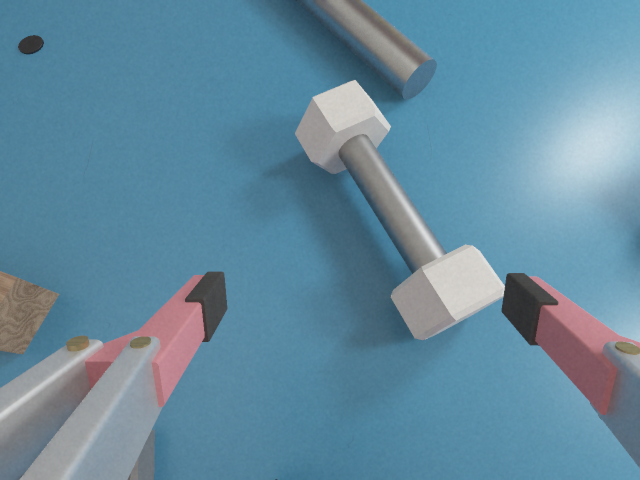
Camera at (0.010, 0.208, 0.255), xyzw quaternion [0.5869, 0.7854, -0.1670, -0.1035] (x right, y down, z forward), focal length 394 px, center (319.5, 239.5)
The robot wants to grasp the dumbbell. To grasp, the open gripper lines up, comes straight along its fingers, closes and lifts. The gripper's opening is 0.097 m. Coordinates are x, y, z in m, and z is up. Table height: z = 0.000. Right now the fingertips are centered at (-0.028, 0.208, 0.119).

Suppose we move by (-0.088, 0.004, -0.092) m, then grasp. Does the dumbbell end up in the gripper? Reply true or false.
false

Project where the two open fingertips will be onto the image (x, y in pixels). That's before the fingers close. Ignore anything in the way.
(318, 203) and (469, 203)

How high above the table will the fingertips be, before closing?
0.027 m

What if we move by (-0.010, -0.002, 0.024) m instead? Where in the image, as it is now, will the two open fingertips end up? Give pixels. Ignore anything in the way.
(213, 239) and (531, 240)

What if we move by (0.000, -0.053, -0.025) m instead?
(127, 272) and (351, 273)
